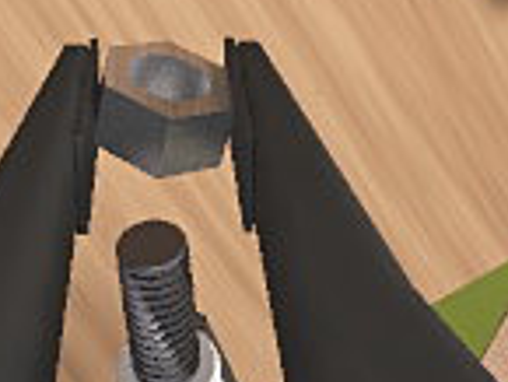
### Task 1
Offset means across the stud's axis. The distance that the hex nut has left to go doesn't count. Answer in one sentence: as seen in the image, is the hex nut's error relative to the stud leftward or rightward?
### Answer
Its error is rightward.

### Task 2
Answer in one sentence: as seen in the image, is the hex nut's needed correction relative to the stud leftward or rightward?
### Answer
Its needed correction is leftward.

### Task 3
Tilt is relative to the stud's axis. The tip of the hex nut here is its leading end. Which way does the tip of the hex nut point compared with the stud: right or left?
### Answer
Left

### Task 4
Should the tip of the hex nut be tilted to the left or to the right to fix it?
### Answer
The tip should be tilted to the right.

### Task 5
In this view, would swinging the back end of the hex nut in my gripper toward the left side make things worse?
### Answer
No
